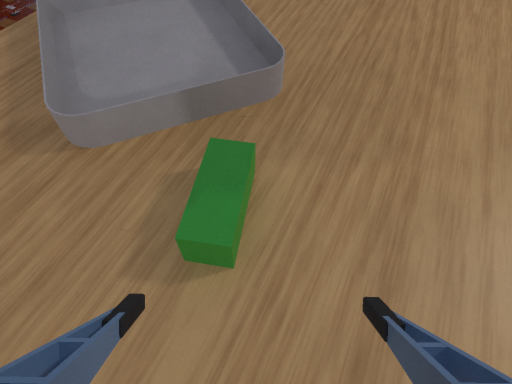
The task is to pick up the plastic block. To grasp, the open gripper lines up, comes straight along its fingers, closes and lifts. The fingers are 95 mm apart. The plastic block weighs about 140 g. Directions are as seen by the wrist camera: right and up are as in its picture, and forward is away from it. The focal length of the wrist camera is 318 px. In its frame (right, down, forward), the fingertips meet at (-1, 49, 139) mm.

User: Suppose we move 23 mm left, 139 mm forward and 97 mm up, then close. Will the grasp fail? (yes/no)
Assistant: yes

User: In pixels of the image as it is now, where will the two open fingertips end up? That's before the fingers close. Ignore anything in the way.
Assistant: (173, 135) and (282, 137)
